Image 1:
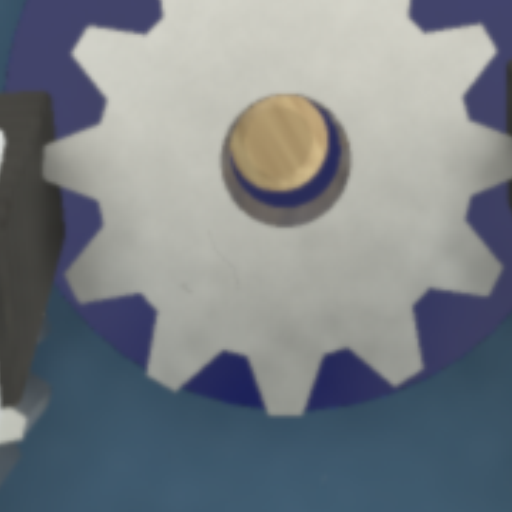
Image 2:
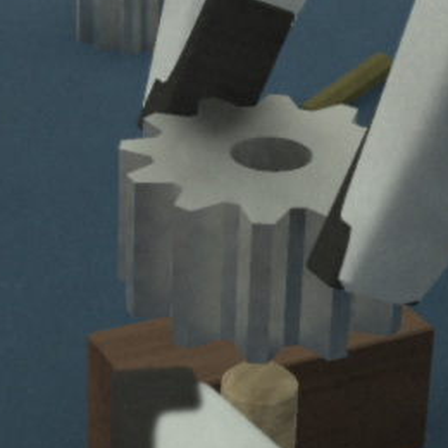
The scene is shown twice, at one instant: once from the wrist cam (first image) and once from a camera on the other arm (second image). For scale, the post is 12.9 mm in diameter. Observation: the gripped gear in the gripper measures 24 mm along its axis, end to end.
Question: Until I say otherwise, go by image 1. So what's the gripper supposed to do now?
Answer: Move the gripped gear 0.9 mm to the left and 0.7 mm toward the top of the picture. Then push it straight on.
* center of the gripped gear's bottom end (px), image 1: (285, 151)
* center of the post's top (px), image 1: (278, 141)
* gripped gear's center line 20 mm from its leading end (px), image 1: (285, 158)
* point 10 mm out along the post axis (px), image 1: (278, 143)
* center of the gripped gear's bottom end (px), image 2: (265, 285)
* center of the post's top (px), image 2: (260, 373)
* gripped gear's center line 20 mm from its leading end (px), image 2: (270, 175)
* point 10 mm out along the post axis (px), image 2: (262, 321)
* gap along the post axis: 16.3 mm
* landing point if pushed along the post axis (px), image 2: (261, 370)
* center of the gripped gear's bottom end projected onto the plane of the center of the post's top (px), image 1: (285, 146)
